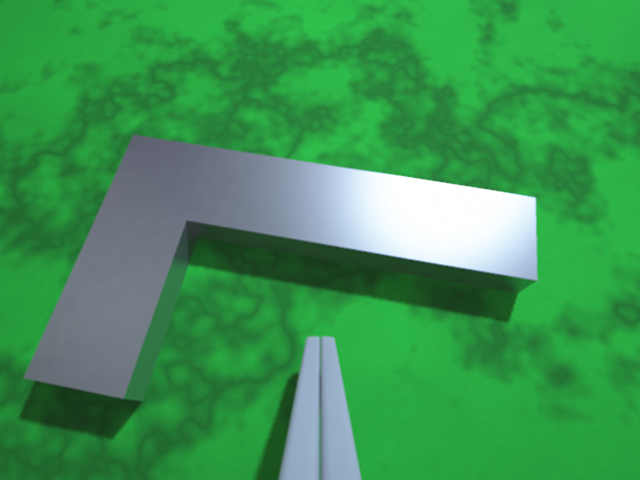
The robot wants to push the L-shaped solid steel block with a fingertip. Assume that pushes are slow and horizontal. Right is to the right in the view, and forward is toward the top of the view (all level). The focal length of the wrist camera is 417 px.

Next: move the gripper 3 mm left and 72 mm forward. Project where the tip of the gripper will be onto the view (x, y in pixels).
(310, 121)

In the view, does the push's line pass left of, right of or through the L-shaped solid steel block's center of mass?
Right of it

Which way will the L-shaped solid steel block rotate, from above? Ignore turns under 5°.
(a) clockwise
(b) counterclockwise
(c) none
b

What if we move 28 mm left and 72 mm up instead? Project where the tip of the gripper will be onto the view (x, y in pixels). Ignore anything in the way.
(28, 225)

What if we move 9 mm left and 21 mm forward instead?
(289, 269)
